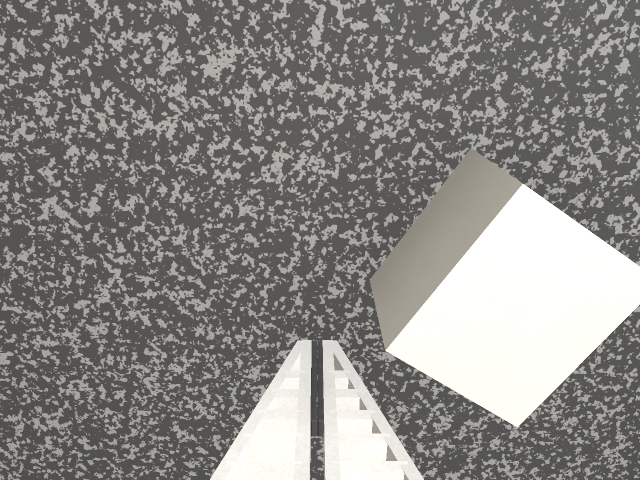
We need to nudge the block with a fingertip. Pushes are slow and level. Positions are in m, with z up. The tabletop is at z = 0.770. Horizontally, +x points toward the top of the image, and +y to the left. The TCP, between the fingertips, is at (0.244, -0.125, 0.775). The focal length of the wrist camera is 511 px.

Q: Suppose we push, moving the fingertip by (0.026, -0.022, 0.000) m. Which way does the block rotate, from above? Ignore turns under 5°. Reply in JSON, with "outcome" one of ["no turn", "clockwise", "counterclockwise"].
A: {"outcome": "clockwise"}

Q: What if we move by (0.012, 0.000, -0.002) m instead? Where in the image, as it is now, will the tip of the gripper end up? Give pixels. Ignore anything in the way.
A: (317, 309)

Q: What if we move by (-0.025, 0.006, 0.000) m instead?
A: (298, 412)
